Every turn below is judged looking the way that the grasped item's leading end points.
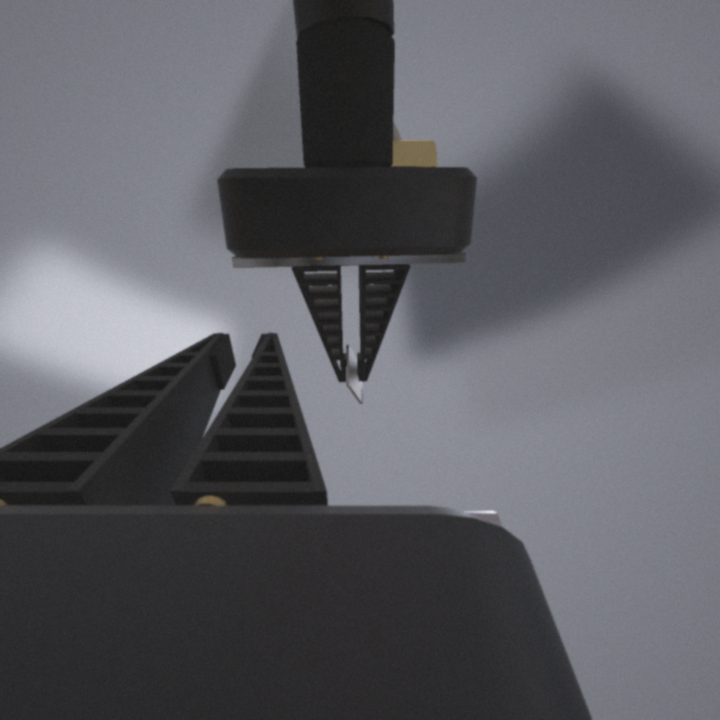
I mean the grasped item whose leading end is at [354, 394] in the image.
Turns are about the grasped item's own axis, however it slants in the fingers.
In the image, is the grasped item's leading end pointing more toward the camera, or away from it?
toward
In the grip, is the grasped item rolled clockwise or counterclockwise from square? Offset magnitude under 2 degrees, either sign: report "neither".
clockwise
